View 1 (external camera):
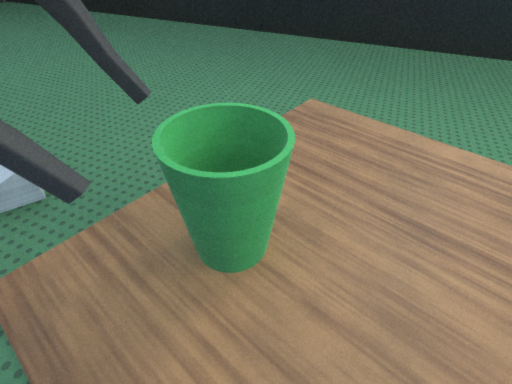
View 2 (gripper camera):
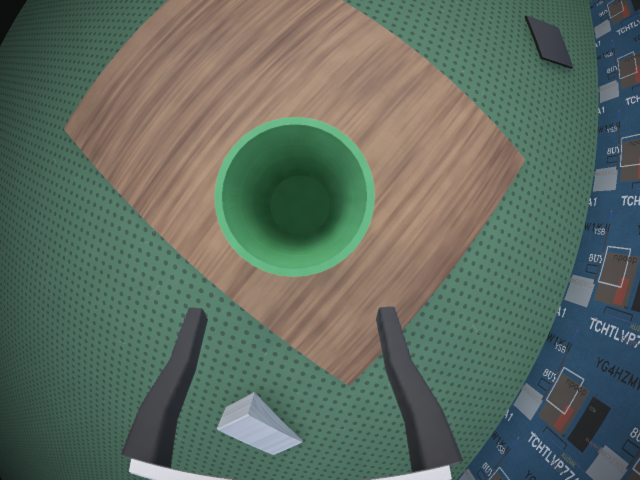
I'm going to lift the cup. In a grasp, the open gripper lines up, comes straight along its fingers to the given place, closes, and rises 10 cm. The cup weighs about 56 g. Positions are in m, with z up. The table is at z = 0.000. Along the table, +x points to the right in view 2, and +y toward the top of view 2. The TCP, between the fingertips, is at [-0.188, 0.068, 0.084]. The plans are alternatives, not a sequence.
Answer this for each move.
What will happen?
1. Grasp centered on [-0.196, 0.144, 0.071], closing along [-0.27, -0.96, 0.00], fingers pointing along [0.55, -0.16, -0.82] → A finger hits the cup on the way in.
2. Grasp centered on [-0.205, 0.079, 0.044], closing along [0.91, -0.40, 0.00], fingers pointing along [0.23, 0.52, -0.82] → The fingers miss it, and close on air.
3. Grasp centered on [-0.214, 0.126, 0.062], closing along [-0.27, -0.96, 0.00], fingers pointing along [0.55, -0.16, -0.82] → It slips out as the fingers close.
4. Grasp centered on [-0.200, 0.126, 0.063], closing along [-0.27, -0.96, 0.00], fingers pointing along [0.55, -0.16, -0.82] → It's held firmly, and lifts cleanly.
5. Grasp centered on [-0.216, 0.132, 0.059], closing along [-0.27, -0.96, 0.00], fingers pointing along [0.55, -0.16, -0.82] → It slips out as the fingers close.
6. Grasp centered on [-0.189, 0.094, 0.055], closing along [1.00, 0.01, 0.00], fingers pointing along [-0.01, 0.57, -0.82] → A finger catches its edge, and pushes it aside.
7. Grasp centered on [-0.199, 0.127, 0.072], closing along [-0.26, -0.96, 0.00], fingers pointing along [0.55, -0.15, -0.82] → It's held firmly, and lifts cleanly.
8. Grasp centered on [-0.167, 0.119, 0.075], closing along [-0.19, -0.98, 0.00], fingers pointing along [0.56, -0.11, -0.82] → It's held firmly, and lifts cleanly.
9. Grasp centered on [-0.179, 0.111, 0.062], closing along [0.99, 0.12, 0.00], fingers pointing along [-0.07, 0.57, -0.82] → It's held firmly, and lifts cleanly.
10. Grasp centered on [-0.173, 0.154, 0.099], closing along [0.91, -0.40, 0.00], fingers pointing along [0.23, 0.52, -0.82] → The fingers miss it, and close on air.
